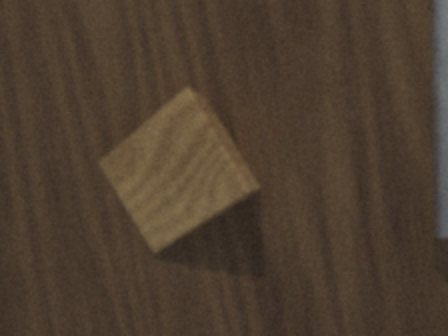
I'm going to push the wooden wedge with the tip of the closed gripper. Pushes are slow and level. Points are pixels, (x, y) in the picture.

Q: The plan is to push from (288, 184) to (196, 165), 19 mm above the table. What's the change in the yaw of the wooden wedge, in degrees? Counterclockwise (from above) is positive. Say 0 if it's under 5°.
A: -9
